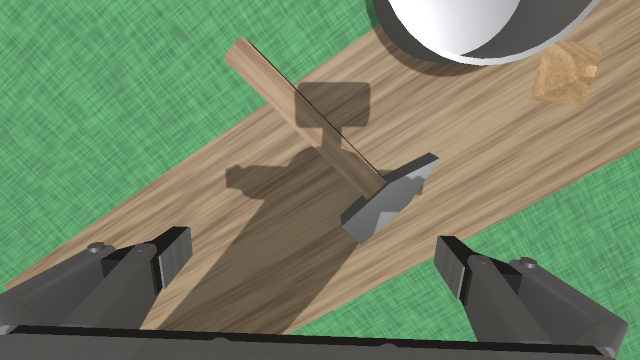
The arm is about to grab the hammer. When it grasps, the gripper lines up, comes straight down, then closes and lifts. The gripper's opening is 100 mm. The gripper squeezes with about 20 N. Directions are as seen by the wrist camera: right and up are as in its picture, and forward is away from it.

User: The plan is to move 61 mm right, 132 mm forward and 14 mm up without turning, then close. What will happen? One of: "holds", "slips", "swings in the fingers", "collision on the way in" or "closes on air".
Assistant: holds
